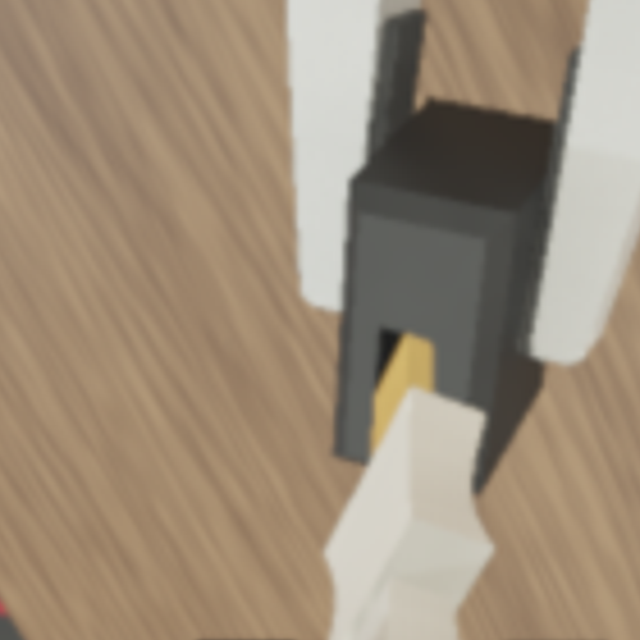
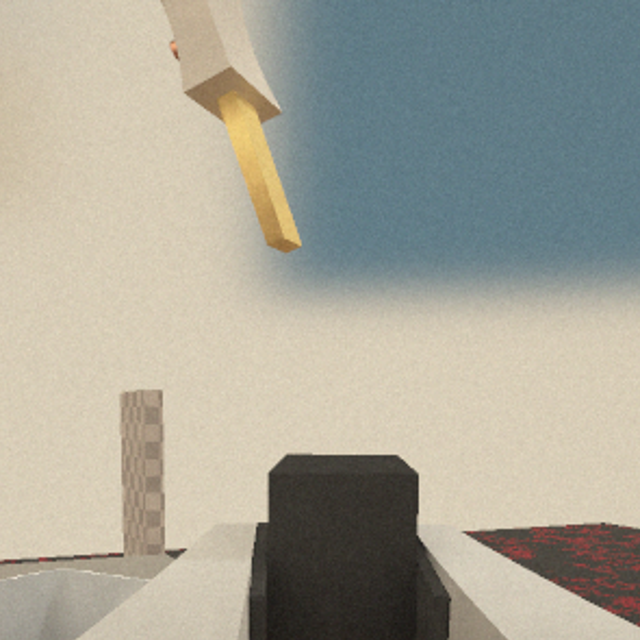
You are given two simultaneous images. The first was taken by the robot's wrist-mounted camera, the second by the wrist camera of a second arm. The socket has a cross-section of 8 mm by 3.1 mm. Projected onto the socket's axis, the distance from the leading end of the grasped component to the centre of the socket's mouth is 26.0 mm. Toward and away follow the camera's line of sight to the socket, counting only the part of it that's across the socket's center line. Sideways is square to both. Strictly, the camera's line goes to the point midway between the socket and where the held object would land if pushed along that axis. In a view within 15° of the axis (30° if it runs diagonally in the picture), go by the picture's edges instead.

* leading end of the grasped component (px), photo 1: [402, 368]
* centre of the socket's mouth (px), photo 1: [390, 362]
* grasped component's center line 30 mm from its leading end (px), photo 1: [401, 574]
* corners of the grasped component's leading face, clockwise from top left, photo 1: [406, 332], [430, 341], [397, 404], [374, 395]
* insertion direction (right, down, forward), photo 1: [0.38, -0.57, 0.73]
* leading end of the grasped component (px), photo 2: [285, 246]
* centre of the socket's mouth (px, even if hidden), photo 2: [349, 456]
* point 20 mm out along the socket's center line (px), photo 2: [350, 316]
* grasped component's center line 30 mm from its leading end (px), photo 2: [204, 11]
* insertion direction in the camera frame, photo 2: [-0.01, 1.00, 0.08]
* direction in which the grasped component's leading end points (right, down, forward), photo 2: [0.33, 0.94, 0.07]
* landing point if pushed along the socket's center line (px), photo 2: [284, 454]
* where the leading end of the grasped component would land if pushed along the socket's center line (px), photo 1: [487, 254]
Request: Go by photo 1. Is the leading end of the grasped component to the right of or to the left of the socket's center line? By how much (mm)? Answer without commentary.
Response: right, 1.4 mm
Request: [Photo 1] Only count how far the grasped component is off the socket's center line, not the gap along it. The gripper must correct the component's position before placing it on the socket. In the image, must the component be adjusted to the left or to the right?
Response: To the left
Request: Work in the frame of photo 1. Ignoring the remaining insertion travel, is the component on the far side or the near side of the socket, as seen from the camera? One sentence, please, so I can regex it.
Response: It is on the near side.
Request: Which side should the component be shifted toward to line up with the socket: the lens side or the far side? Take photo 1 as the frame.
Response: the far side
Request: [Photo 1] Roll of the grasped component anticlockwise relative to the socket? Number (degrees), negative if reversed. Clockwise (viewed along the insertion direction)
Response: -20
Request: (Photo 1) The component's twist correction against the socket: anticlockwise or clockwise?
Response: The twist correction is anticlockwise.
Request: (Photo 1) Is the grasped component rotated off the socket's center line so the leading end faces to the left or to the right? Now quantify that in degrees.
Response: left, 18 degrees
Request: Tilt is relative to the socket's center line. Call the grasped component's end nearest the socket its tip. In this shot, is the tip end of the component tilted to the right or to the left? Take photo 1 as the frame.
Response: It's tilted to the left.
